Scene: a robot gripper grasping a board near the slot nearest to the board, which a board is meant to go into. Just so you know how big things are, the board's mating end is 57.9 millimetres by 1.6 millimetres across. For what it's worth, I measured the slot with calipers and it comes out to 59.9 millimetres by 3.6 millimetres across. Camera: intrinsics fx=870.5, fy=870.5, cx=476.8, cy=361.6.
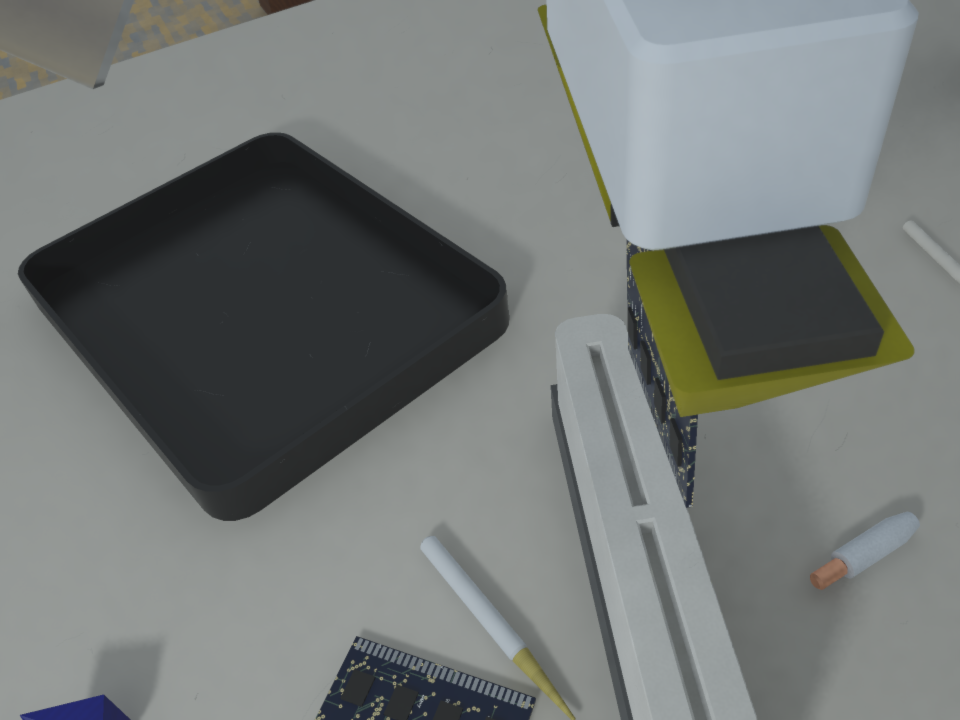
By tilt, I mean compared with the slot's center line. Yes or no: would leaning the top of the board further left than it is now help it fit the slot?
no
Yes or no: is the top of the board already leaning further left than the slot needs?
yes
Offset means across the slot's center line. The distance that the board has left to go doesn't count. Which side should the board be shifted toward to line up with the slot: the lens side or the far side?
the far side
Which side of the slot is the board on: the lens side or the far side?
the lens side
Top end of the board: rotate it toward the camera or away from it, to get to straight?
Toward
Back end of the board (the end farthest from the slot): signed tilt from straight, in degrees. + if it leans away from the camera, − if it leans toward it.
5°
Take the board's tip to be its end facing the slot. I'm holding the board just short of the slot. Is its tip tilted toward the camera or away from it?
Toward the camera.
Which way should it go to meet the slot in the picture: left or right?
Left
